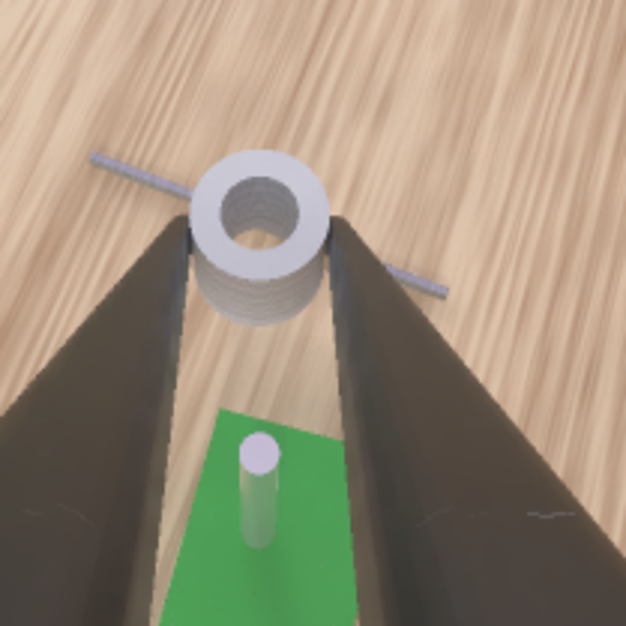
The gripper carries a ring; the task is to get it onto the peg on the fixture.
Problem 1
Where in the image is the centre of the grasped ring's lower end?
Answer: x=259, y=263
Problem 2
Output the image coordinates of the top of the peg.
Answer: x=259, y=453
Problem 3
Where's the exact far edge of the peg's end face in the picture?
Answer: x=259, y=432
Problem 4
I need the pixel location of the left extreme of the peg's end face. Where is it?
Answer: x=239, y=453
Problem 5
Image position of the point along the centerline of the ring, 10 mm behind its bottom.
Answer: x=259, y=225
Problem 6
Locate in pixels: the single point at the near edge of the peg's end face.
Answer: x=259, y=474
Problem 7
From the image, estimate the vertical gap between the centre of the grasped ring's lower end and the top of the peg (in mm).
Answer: 75.3 mm
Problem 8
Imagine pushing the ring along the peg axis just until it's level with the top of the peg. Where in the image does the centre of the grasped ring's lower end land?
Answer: x=258, y=458
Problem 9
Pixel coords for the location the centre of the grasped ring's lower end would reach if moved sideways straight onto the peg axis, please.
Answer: x=260, y=257
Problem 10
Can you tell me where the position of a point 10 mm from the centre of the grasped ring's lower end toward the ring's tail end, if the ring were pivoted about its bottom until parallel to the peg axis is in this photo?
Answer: x=259, y=225
